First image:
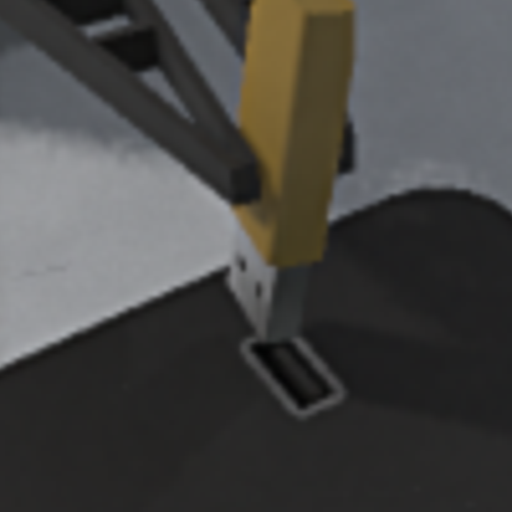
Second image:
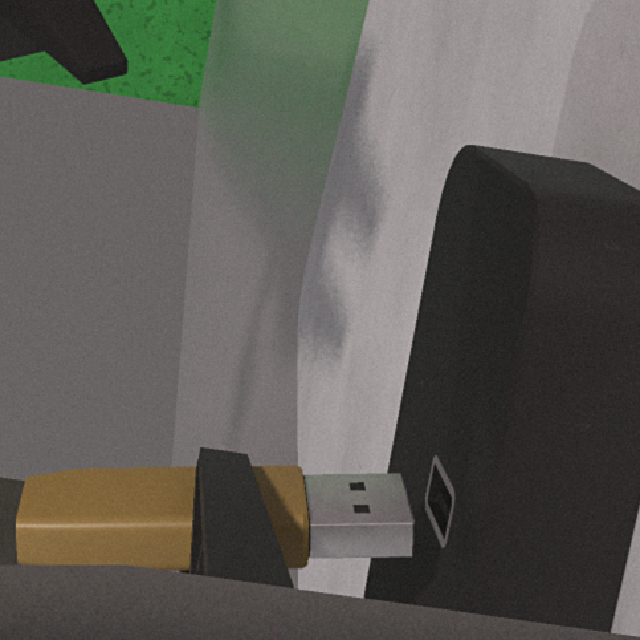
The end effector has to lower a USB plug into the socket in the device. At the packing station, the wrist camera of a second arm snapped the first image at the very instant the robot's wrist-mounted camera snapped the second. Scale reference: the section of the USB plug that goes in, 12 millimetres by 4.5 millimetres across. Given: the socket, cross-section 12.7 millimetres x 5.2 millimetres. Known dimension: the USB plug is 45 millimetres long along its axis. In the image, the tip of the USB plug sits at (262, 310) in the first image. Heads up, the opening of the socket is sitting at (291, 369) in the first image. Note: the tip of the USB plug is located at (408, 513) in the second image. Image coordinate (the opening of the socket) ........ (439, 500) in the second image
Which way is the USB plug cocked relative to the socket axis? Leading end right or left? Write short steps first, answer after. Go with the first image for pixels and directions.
Leading end at (262, 310)
30 mm back along its center line: (292, 101)
If it were straight, that would be at (247, 111)
The difference has a component of 46.0 px right
At about 9.35 px/mm, that's 46.0 / 9.35 = 4.9 mm
Its back end leans asin(4.9 / 30) = 9° that way, so its leading end points left
=> left
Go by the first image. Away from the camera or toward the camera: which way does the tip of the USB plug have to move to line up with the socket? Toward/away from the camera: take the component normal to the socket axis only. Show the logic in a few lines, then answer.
The first image: leading end at (262, 310), socket at (291, 369)
The second image: leading end at (408, 513), socket at (439, 500)
Let g be the gap along the axis, d the offset away from the first image's camera, and s the offset to the right in the first image
s ≈ -2.9 mm
In the first image it looks 7.3 mm out along the axis: 0.69 g + 0.72 d + 0.01 s = 7.3
In the second image it looks 3.4 mm out along the axis: 0.97 g - 0.15 d + 0.16 s = 3.4
Solving: g = 4.8 mm, d = 5.5 mm
=> toward
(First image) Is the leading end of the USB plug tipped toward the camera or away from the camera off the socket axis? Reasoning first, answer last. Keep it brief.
If it were straight, the USB plug would be seen about 46° from end-on
It's seen about 50° from end-on
Its back end leans 50 - 46 = 4° away from the camera, so its leading end points toward the camera
=> toward
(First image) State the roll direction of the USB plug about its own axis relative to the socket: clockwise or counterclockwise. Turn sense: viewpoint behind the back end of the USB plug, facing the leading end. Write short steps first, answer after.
Across its leading end, its midline runs from (245, 313) to (280, 307)
Matched to the socket, that would run from (246, 315) to (279, 305)
So it's rolled about 8° clockwise
=> clockwise
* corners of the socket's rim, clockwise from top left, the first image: (246, 346), (283, 330), (338, 393), (300, 411)
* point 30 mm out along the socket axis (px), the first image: (279, 176)
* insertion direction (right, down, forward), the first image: [0.03, 0.57, 0.82]
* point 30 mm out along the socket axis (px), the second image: (194, 464)
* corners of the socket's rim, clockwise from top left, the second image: (434, 462), (453, 499), (444, 540), (427, 501)
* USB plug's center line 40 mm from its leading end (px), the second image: (64, 518)
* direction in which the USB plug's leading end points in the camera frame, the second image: [1.00, -0.02, -0.01]
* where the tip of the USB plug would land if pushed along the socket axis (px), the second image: (448, 519)
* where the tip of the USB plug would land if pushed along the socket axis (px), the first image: (265, 338)
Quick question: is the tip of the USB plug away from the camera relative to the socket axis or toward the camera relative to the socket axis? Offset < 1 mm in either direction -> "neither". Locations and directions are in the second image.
toward
